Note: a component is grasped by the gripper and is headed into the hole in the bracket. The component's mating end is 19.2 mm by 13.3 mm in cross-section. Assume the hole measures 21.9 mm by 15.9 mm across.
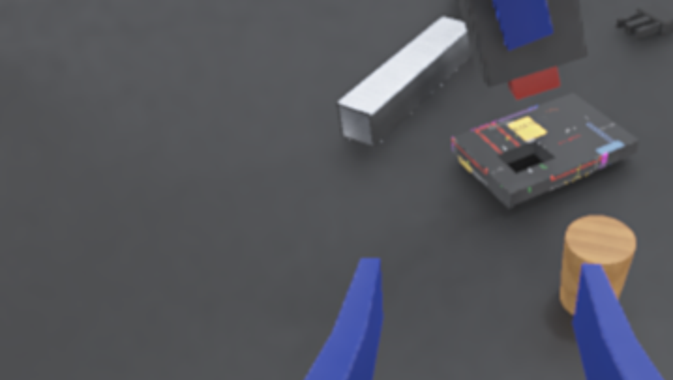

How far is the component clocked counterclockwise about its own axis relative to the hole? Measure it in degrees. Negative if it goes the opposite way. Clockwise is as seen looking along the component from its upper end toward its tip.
-22
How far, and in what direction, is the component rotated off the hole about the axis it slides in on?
22 degrees clockwise
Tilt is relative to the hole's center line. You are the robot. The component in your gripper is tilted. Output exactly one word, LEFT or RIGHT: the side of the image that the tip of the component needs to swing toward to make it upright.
LEFT
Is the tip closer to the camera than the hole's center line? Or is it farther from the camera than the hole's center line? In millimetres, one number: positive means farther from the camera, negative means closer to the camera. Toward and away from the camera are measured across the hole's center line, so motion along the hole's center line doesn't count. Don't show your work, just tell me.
5.7
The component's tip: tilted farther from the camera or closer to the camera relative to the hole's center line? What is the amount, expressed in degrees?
11° closer
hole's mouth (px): (525,156)
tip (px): (534,89)
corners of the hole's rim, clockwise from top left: (495,155), (535,140), (556,157), (516,173)
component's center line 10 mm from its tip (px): (529,66)
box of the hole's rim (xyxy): [495, 140, 556, 173]
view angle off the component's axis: 71°
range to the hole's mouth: 29.9 cm
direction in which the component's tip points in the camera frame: [0.27, 0.81, 0.53]
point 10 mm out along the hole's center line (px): (527,137)
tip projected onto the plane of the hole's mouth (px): (529,149)
